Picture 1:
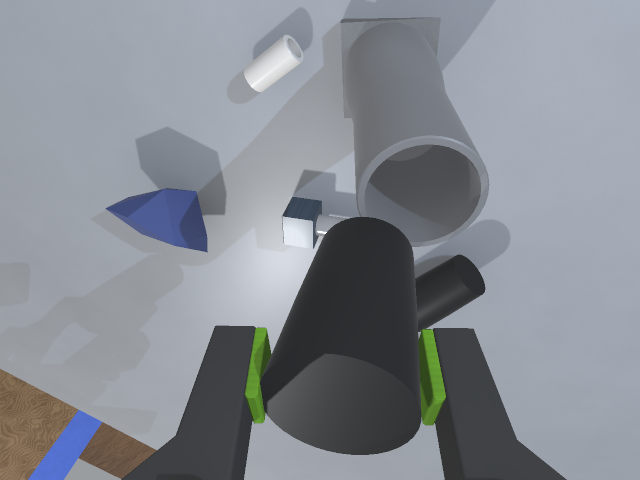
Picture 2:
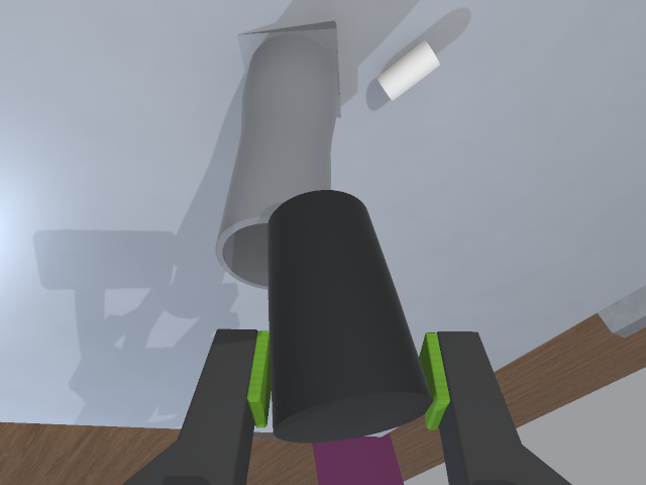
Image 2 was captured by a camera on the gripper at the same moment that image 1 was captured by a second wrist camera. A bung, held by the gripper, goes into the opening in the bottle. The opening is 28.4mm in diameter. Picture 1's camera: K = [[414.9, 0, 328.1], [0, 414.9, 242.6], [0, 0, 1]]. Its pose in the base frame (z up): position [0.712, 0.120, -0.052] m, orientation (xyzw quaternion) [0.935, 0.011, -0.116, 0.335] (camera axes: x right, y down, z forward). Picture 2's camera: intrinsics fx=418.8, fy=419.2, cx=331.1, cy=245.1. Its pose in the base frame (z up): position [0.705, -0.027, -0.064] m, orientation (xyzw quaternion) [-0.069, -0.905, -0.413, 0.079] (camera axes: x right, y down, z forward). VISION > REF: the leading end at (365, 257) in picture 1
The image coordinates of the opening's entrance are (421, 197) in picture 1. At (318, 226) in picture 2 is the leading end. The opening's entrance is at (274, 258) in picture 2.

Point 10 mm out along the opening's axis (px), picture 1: (428, 221)
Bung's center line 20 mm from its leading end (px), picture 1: (356, 309)
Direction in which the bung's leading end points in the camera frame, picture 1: [0.18, -0.56, 0.81]
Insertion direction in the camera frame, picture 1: [0.03, -0.63, 0.78]
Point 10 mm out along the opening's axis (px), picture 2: (270, 287)
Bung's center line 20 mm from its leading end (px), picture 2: (331, 297)
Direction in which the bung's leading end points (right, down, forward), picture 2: [-0.16, -0.79, 0.59]
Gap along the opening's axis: 4 mm
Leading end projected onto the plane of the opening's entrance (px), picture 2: (318, 215)
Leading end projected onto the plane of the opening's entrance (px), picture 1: (365, 248)
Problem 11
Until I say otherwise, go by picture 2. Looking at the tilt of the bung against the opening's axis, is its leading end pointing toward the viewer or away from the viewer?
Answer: Toward
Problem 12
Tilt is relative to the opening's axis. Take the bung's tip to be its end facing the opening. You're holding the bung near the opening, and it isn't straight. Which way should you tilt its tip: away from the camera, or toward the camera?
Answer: away
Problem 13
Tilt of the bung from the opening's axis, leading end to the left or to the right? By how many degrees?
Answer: Left, 9.2°
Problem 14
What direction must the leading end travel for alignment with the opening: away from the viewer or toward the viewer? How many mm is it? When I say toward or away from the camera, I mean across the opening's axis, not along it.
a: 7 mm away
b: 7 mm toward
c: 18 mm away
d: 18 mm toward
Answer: c
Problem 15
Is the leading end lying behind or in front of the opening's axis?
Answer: In front
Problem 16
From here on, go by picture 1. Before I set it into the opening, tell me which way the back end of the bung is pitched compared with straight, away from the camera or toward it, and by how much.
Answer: Toward the camera by 5.9°
